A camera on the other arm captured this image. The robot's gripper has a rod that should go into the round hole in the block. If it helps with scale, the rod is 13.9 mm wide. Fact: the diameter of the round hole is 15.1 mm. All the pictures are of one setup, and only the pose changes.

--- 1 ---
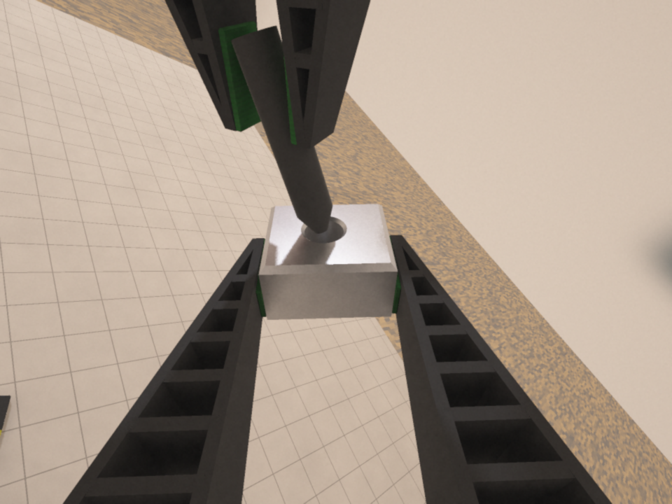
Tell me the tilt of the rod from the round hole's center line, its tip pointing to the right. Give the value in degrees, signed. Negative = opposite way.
15
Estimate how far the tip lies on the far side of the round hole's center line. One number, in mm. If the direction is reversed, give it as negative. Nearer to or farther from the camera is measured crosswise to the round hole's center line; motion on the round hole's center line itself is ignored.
-1.9

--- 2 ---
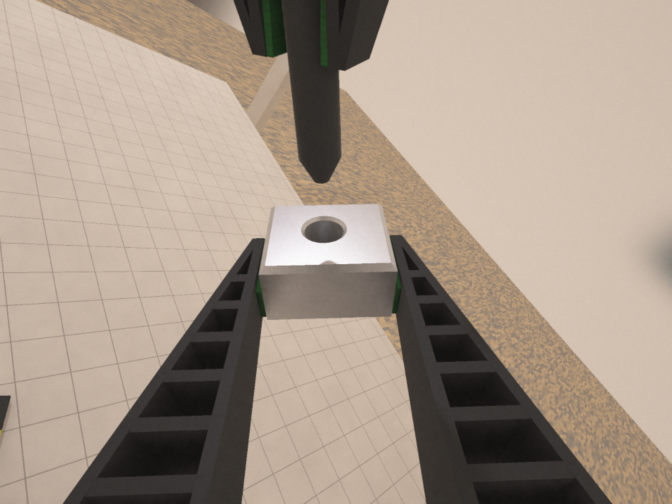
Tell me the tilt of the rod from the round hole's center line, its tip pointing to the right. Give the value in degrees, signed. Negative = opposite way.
2
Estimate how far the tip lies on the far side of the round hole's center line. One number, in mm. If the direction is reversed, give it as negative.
-3.7

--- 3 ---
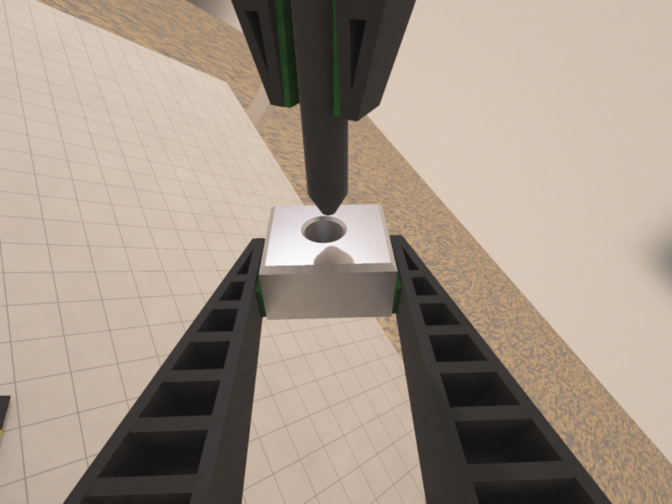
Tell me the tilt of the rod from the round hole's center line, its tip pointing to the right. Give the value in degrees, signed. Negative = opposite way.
1
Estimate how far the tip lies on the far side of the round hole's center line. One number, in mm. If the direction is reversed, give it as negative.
-4.7

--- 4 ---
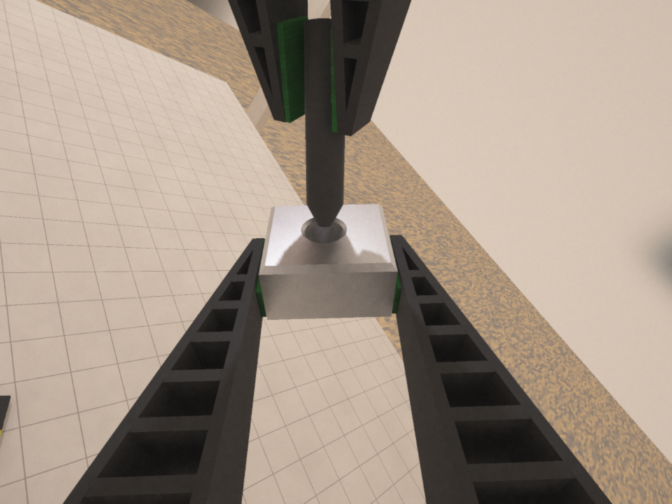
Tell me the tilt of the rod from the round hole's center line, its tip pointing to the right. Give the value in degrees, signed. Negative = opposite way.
-2
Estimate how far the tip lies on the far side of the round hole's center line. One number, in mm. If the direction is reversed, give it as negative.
0.2
